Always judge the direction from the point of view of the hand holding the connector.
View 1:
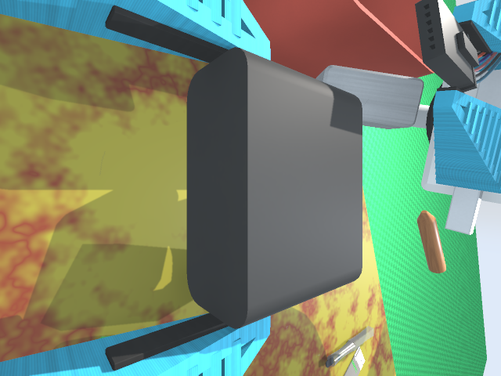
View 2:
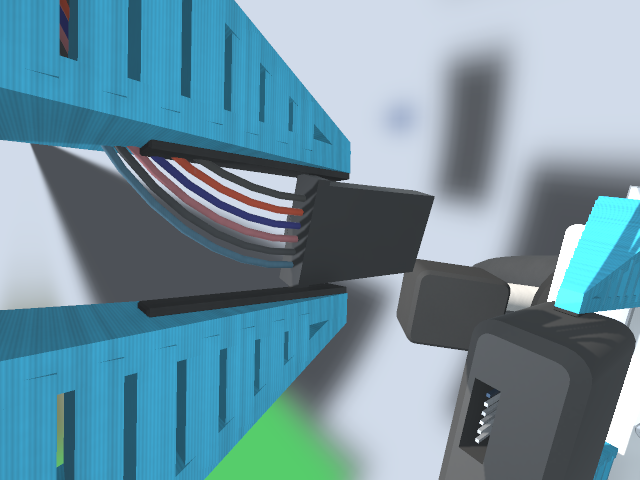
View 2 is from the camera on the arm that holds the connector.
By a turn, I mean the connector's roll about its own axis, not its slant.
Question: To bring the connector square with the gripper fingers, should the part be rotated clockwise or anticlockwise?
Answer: anticlockwise
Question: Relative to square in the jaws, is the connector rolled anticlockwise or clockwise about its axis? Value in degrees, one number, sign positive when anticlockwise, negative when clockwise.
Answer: -18
